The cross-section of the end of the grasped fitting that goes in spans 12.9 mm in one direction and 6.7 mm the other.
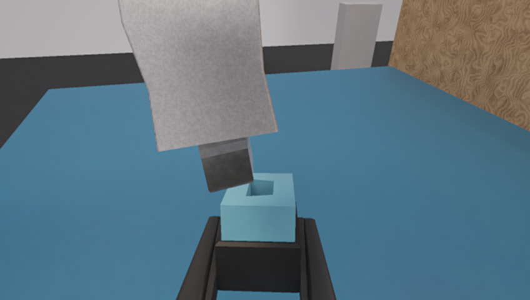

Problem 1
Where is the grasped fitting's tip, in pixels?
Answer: [233, 173]
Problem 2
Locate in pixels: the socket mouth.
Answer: [260, 187]
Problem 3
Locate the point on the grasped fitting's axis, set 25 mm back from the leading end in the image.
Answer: [200, 12]
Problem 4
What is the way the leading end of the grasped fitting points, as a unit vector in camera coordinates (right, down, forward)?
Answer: [0.16, 0.94, 0.31]
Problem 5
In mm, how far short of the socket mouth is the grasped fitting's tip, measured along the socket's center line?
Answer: 16 mm
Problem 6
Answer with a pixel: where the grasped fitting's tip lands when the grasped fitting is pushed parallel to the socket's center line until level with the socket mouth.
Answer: [236, 257]
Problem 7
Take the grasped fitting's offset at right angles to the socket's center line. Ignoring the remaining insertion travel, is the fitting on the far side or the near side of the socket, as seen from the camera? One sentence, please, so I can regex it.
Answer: It is on the near side.
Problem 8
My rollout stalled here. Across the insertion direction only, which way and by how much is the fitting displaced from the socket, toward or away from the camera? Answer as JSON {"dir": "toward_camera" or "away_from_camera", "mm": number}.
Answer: {"dir": "toward_camera", "mm": 34}
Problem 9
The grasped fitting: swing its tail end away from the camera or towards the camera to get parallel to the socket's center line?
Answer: Away
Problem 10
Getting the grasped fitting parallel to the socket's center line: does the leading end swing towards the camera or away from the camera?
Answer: Towards
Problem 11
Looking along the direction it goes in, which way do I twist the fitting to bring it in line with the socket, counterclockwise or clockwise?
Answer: Twist it 5° clockwise.
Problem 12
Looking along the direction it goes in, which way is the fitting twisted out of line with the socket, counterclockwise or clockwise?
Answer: It's twisted 5° counterclockwise out of line.
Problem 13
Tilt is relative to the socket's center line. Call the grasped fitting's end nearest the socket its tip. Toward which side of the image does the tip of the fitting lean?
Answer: Right
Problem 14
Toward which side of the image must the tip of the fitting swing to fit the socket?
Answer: Left
